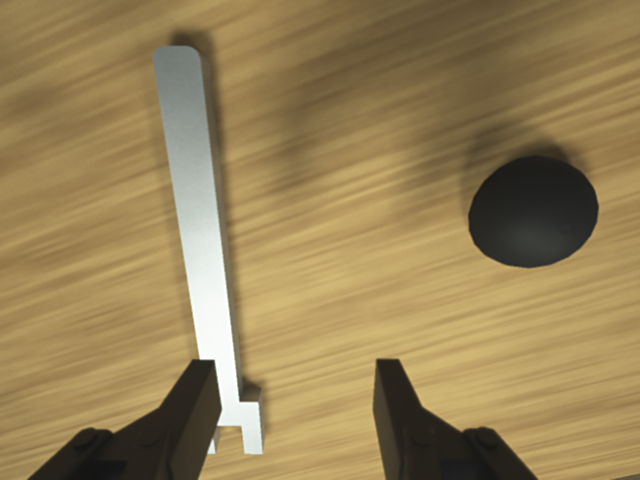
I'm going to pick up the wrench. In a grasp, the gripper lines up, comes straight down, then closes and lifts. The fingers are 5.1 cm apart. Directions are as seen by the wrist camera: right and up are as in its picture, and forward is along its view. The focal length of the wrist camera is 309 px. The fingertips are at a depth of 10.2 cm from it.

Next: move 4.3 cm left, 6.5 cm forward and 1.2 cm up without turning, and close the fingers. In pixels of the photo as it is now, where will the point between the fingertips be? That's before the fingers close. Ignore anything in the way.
(226, 306)

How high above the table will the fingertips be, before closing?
0.6 cm

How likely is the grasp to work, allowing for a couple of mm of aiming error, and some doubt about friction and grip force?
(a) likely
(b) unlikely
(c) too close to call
a

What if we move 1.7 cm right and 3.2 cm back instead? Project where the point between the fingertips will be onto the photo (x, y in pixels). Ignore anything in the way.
(361, 453)

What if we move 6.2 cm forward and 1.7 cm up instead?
(305, 297)

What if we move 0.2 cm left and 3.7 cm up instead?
(290, 271)

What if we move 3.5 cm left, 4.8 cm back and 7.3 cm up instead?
(71, 94)

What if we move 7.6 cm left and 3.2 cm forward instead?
(126, 351)

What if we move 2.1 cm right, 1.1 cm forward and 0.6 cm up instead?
(355, 355)

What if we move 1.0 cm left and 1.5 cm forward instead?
(273, 367)
